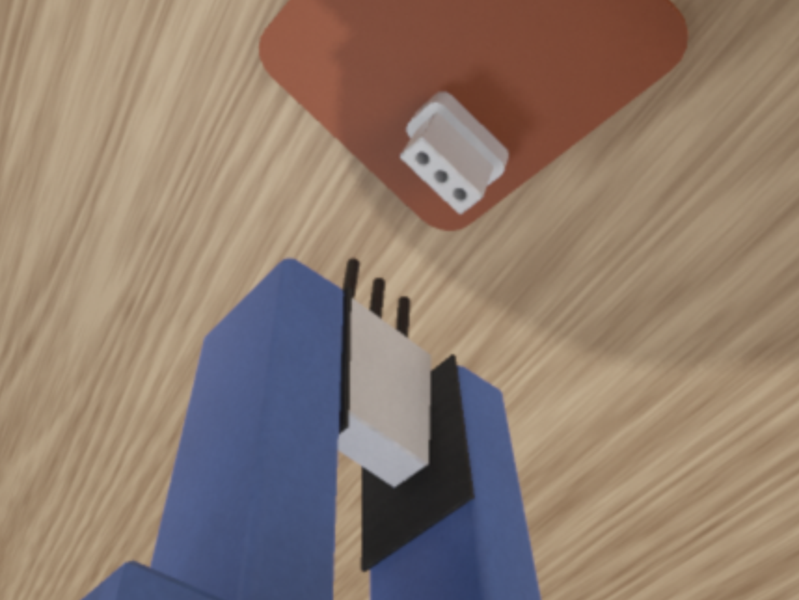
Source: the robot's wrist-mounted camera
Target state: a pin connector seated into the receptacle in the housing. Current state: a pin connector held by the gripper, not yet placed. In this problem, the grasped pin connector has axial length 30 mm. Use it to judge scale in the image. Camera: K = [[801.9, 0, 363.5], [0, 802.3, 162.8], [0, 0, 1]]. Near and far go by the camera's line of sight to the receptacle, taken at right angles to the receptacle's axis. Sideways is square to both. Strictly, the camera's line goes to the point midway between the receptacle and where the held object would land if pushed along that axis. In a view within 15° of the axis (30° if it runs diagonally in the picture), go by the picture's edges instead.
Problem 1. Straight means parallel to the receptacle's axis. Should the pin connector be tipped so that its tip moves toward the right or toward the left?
Its tip should move toward the right.
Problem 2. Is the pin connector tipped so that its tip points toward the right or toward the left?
Its tip points toward the left.
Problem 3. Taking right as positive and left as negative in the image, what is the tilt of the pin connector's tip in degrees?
-13°
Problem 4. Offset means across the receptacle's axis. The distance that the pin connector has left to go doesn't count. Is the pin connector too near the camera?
Yes
